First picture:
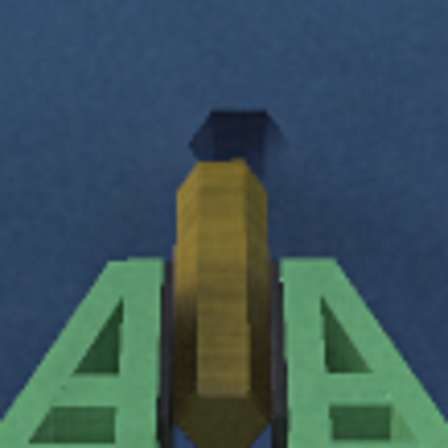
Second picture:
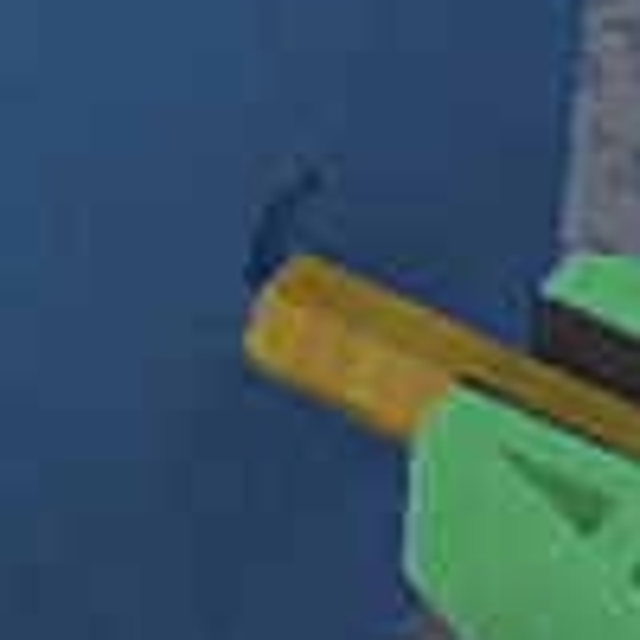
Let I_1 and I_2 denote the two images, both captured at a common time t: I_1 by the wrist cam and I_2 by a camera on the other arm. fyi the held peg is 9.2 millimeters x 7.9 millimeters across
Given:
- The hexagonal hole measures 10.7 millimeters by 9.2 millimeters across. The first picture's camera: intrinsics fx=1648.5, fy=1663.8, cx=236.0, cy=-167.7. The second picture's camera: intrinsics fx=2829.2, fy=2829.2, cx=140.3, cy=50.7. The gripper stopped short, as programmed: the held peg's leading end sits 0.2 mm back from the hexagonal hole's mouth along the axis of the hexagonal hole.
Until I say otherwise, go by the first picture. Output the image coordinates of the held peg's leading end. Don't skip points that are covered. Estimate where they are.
(221, 187)
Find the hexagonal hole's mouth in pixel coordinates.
(239, 145)
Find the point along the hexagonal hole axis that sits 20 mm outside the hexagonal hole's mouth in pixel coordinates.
(239, 291)
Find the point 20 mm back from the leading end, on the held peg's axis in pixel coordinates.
(222, 334)
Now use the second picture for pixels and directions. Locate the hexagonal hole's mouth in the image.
(287, 235)
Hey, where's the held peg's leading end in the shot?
(272, 308)
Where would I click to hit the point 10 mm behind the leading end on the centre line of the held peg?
(394, 366)
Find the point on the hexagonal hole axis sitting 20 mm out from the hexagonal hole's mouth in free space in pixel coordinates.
(539, 354)
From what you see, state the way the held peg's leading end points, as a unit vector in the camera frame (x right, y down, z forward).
[-0.81, -0.35, 0.47]
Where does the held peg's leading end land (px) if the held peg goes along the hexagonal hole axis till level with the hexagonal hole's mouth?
(270, 307)
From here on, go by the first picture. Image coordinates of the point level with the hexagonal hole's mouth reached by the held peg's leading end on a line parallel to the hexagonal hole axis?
(221, 185)
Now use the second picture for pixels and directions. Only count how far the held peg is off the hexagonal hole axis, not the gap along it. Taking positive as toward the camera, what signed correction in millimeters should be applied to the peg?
+3 mm
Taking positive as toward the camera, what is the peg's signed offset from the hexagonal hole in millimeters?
-3 mm
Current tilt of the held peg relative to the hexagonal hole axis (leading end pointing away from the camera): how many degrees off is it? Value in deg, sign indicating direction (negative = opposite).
-0.4
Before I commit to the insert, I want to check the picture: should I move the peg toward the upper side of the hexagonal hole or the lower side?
Move it toward the upper side in the picture.
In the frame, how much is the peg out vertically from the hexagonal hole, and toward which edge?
5 mm, toward the bottom edge
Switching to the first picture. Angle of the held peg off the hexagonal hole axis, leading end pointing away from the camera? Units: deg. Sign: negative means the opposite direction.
0.1
